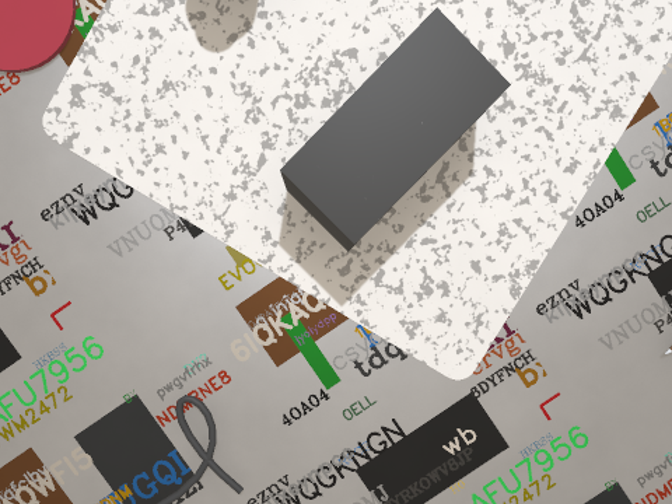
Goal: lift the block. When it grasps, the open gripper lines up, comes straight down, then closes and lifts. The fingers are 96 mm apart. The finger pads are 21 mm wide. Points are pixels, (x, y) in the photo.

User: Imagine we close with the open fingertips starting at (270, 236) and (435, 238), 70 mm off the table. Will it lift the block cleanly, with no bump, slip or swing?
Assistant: No
